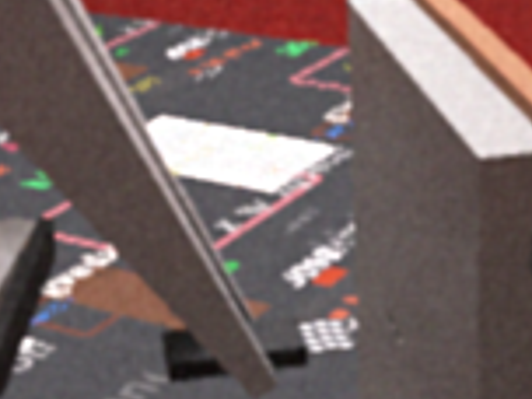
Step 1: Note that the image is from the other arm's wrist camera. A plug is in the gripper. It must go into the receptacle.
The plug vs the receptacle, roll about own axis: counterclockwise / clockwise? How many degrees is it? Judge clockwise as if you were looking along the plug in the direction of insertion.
Hard to tell from this view: somewhere between 22 degrees clockwise and 9 degrees counterclockwise. I'd look again from closer, or from another side.
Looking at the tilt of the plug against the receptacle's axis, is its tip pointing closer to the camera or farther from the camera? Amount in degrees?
0 degrees
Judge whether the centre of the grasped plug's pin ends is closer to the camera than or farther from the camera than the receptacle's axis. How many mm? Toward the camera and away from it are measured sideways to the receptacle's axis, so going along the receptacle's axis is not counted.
Unclear from this view: somewhere between 5.0 mm closer and 7.0 mm farther. A closer look or another angle would help.
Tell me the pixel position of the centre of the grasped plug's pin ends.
[348, 334]
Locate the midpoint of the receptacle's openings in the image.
[394, 327]
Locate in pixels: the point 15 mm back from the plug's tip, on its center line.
[257, 345]
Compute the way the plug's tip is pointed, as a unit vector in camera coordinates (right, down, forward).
[0.98, -0.11, 0.14]
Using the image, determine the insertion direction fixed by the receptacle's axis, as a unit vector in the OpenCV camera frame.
[0.98, -0.12, 0.15]
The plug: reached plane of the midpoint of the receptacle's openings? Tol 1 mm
No
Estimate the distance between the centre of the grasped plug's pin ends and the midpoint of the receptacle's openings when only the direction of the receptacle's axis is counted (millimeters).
8.3
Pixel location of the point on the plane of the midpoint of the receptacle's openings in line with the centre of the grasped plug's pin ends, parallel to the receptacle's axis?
[398, 328]
